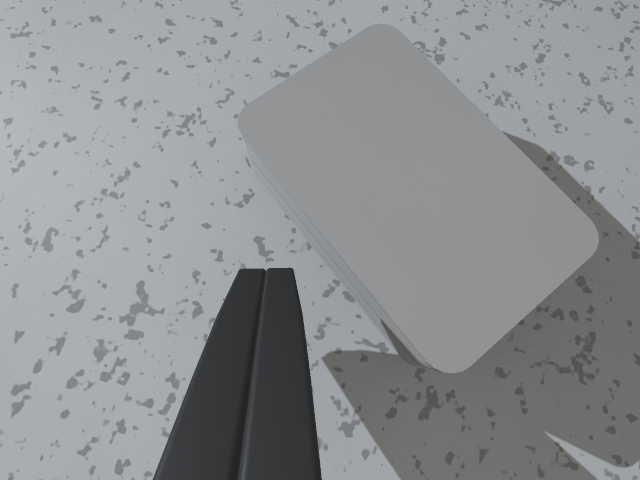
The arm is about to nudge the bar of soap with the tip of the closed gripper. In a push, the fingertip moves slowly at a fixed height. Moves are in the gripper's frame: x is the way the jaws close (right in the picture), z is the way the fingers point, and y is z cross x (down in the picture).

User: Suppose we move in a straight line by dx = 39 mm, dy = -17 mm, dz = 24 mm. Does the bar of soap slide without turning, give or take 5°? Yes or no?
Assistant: Yes
